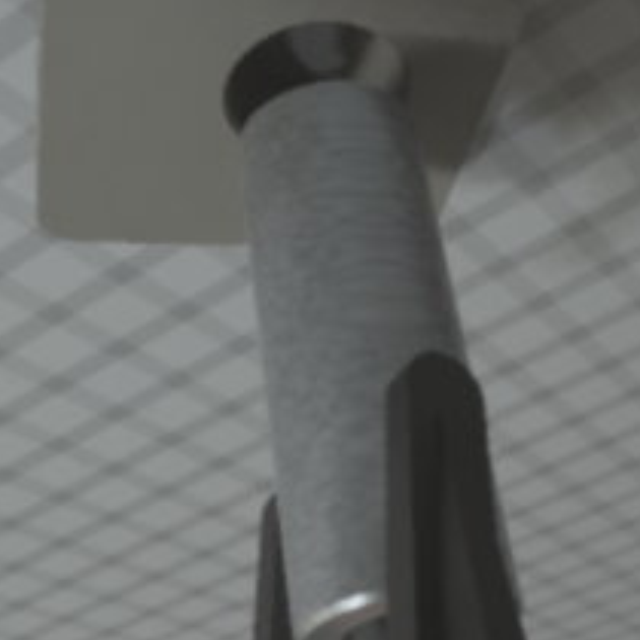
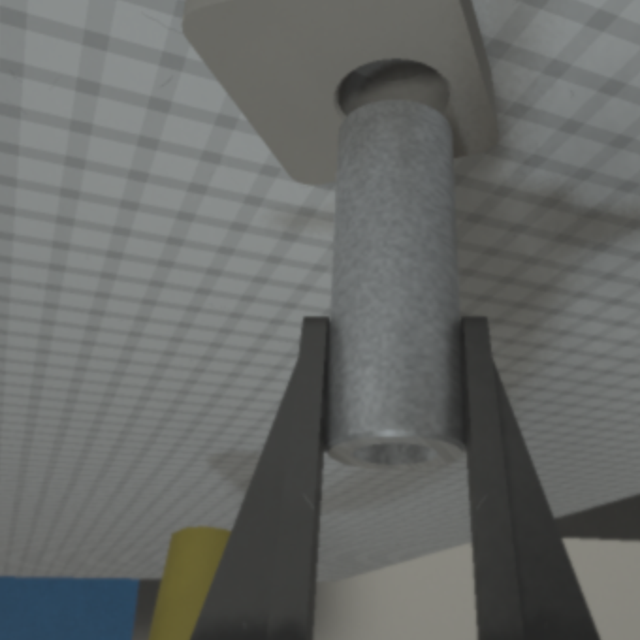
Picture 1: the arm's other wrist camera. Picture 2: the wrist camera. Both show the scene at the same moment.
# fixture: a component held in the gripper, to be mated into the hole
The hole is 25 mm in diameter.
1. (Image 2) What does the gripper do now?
It's lined up and straight, so guide it straight in.
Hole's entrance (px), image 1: (317, 94)
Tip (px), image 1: (328, 147)
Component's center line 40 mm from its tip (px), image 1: (371, 400)
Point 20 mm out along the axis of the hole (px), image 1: (338, 202)
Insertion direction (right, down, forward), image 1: [-0.16, -0.82, 0.56]
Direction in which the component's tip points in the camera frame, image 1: [-0.14, -0.83, 0.54]
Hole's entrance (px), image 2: (393, 101)
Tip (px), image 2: (395, 137)
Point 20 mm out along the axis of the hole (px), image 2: (396, 175)
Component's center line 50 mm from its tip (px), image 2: (395, 353)
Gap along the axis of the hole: 10.1 mm
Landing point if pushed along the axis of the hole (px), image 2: (394, 101)
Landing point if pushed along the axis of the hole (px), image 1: (317, 94)
